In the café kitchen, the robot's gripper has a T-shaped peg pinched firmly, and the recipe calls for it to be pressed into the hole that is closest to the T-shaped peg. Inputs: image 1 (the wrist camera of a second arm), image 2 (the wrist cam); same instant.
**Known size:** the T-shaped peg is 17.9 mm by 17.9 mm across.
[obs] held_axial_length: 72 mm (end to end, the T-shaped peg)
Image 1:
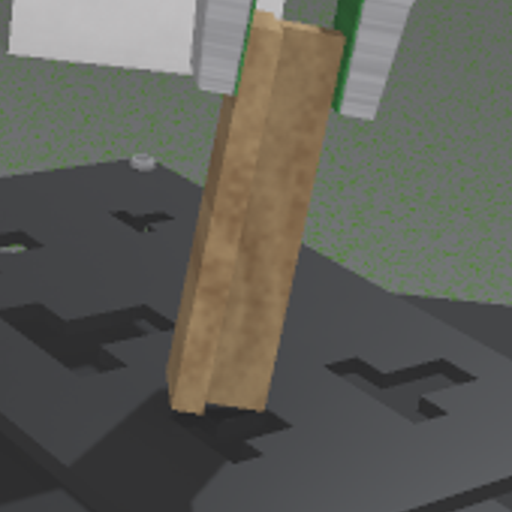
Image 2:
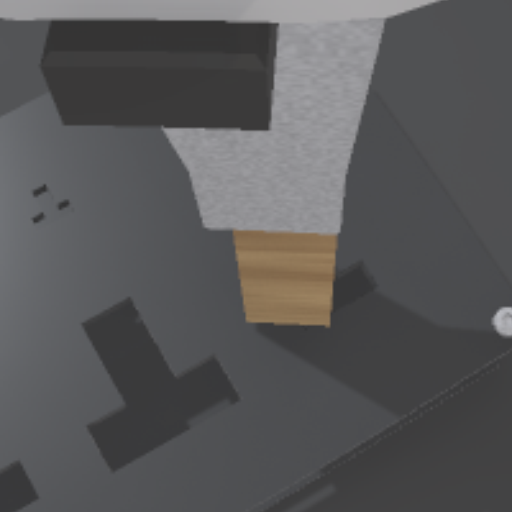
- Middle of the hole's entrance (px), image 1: (241, 428)
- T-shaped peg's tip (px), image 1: (215, 397)
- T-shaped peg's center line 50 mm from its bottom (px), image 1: (269, 143)
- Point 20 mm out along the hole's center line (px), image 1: (255, 329)
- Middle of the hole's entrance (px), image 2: (319, 271)
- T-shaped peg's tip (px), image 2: (290, 285)
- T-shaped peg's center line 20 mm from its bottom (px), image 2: (289, 246)
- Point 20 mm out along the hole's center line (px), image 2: (328, 239)
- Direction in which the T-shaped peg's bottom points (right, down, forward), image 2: [0.02, 0.39, 0.92]
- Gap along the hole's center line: 2.6 mm
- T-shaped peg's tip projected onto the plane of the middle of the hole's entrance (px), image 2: (289, 289)
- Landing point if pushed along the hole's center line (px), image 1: (213, 409)
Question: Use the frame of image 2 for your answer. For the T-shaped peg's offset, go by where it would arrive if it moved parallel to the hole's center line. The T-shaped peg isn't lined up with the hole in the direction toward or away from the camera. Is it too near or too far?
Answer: Too near
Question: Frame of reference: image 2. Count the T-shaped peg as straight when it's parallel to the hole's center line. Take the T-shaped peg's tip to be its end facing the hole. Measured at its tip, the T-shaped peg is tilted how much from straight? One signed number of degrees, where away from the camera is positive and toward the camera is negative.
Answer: -4.0°
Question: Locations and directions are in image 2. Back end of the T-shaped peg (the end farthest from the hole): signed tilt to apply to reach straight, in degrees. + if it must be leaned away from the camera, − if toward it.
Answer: -4.0°
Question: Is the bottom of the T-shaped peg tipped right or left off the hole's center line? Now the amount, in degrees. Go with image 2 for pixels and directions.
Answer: Right, 4.6°
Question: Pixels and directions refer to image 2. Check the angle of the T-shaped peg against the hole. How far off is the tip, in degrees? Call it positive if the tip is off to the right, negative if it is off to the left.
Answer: +4.6°
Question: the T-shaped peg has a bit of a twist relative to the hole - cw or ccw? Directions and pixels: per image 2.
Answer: cw
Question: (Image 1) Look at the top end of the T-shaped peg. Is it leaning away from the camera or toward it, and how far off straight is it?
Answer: Away from the camera, 4.6 degrees
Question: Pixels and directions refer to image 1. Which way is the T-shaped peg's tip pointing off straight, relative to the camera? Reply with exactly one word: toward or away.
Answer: toward
